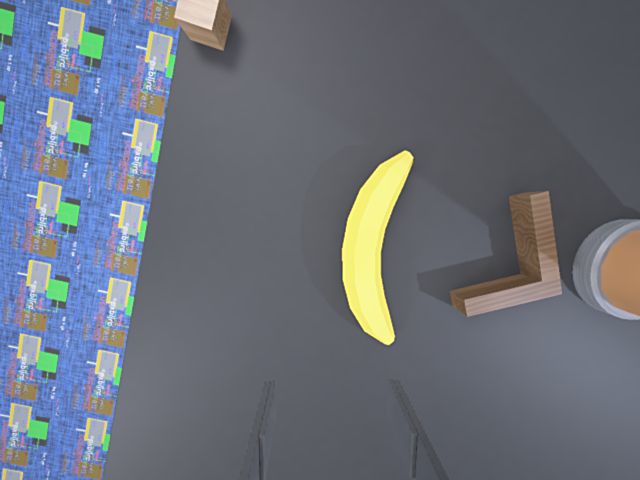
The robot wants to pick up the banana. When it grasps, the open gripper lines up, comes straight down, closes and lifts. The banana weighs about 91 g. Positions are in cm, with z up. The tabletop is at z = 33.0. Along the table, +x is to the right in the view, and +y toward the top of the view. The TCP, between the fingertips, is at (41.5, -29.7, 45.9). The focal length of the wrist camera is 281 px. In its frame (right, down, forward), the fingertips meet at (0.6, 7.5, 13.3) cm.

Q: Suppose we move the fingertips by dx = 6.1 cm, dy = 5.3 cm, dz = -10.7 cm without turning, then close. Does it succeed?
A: No

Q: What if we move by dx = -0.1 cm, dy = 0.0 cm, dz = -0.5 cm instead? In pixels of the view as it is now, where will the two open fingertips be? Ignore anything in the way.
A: (275, 391) and (382, 389)

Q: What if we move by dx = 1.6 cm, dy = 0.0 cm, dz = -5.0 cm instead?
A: (310, 345) and (391, 345)

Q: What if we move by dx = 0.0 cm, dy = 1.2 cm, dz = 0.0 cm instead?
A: (275, 374) and (388, 372)

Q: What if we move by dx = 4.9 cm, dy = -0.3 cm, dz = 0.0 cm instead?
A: (379, 402) and (488, 400)

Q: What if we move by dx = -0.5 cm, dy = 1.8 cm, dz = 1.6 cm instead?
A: (257, 383) and (386, 382)

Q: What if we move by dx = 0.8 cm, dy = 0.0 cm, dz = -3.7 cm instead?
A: (296, 356) and (384, 355)

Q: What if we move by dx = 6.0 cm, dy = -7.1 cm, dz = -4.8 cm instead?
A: (376, 445) and (453, 443)

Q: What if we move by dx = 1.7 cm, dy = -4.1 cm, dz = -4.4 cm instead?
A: (312, 409) and (393, 408)
